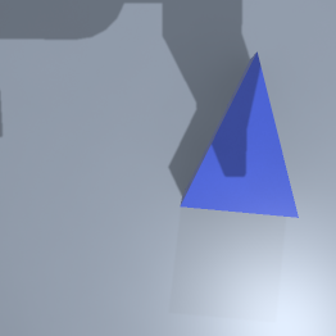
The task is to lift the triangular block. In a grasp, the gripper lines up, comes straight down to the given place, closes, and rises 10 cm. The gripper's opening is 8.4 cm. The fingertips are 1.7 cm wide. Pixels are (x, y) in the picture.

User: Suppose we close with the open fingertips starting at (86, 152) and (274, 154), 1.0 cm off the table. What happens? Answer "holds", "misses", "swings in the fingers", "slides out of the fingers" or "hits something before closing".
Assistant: hits something before closing
